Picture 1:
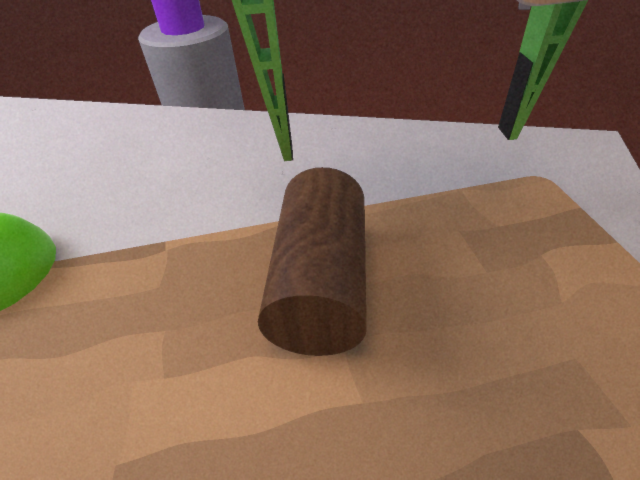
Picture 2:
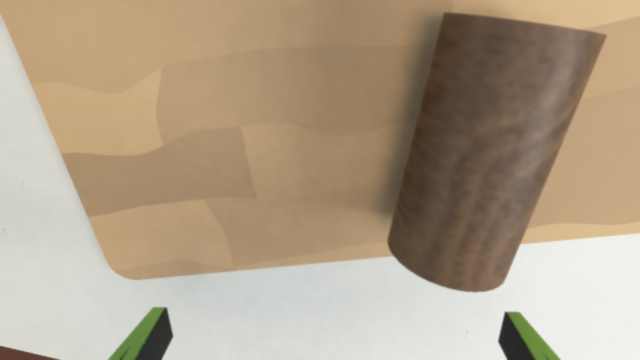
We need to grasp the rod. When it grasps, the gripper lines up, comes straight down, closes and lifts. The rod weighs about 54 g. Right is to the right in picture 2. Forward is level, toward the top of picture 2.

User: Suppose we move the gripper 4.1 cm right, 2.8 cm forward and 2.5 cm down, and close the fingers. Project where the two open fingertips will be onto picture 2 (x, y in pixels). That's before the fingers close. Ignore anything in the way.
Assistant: (305, 206) and (612, 208)

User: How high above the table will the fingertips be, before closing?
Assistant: 1.5 cm

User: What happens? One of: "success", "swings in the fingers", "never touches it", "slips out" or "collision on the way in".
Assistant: success

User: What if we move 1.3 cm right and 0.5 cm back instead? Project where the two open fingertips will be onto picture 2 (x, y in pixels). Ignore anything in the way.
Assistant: (214, 335) and (542, 340)
